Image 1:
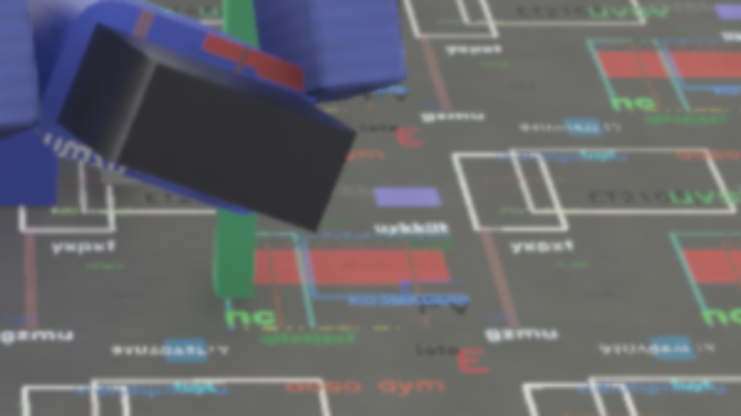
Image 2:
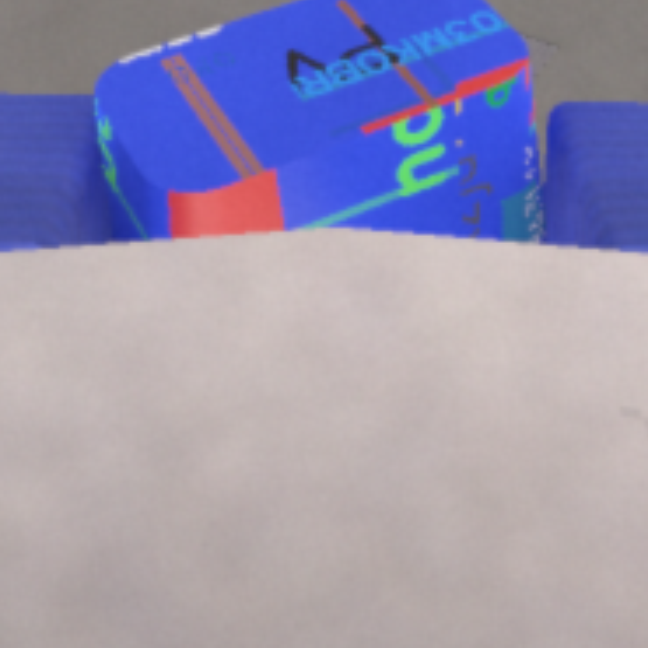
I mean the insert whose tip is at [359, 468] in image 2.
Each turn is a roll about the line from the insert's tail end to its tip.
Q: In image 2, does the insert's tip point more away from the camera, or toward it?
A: away

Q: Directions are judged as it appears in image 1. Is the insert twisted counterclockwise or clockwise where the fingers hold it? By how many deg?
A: clockwise, 26°

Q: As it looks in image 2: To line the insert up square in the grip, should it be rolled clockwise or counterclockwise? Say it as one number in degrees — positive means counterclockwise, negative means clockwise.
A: -26

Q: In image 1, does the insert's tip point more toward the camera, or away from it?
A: toward
